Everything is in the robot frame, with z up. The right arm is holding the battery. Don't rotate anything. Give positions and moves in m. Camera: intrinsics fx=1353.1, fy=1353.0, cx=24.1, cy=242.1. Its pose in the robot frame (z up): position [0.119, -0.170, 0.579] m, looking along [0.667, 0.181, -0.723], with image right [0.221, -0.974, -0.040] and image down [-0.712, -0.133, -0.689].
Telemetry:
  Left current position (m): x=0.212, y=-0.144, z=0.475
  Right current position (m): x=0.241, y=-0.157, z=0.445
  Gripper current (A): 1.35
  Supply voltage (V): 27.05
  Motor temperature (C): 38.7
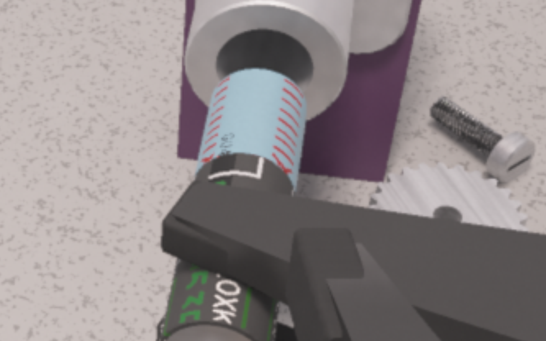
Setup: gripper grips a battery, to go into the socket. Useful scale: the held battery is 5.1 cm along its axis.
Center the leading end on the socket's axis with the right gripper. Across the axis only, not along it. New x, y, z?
x=0.241, y=-0.157, z=0.445
